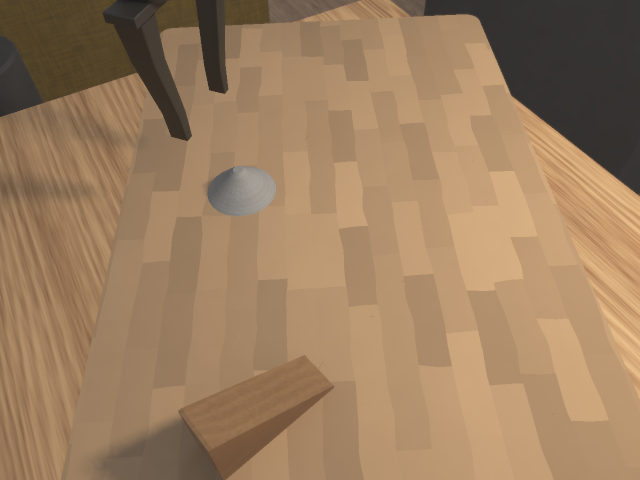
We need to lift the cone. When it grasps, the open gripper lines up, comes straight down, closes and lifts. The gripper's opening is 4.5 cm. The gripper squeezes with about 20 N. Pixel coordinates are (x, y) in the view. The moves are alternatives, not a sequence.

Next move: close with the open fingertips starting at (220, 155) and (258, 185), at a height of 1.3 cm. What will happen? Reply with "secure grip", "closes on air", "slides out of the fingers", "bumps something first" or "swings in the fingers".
slides out of the fingers

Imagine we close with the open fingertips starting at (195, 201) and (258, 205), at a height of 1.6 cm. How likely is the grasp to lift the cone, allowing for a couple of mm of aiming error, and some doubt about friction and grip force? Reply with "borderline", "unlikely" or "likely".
unlikely
